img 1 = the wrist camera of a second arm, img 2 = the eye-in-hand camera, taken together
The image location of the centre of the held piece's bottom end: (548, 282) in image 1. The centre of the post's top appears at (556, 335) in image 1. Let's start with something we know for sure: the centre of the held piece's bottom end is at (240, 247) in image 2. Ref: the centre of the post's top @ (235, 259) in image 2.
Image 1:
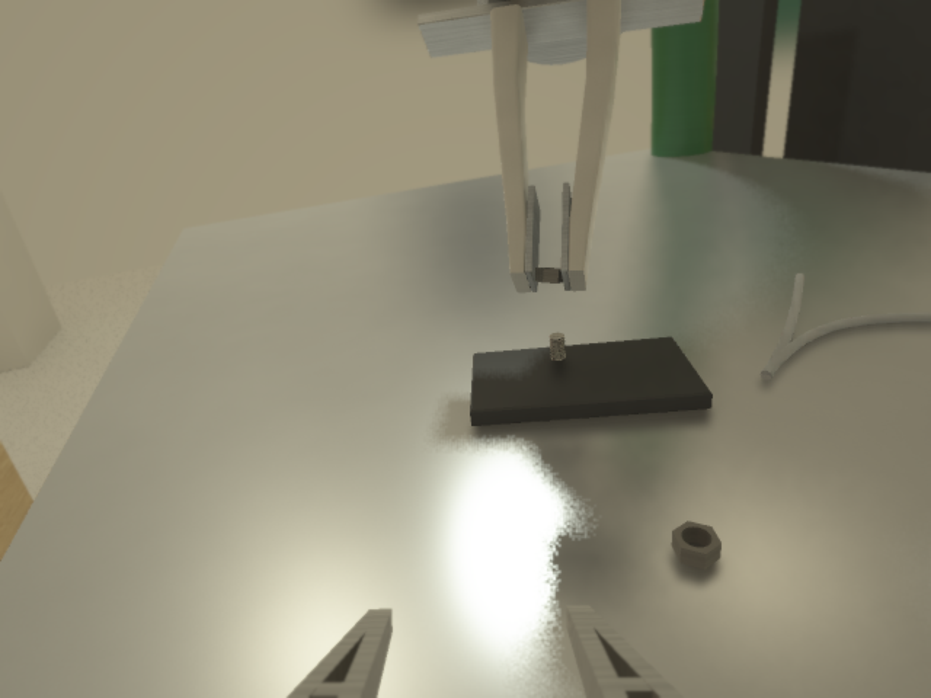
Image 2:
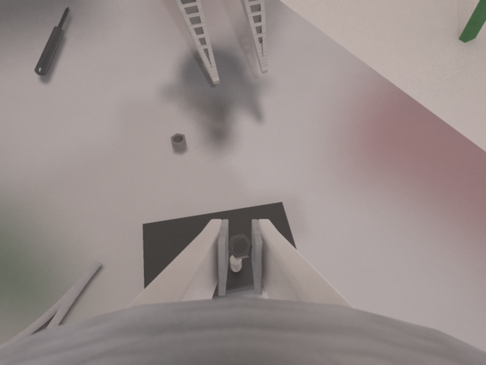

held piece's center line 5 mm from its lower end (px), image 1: (550, 268)
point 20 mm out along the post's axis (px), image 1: (554, 286)
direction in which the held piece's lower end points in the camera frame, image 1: [-0.05, 0.98, 0.21]
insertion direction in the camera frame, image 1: [0.11, 0.90, 0.42]
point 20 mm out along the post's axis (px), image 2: (235, 240)
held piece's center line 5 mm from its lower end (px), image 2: (239, 245)
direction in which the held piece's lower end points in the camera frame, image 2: [0.11, 0.36, 0.93]
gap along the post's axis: 20.5 mm
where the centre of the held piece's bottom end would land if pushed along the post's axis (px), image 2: (240, 266)
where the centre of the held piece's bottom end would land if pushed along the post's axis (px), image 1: (551, 331)
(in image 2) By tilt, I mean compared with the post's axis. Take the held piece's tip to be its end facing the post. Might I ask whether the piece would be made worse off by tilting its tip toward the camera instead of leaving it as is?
No
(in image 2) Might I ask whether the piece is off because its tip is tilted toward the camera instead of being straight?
No
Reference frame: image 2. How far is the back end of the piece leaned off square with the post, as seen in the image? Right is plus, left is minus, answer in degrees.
-6°
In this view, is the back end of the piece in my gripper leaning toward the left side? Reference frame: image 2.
Yes
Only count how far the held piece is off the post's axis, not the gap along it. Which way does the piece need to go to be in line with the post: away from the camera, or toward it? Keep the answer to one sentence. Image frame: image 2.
It needs to go away from the camera.
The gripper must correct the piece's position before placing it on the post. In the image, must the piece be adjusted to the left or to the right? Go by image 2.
To the left
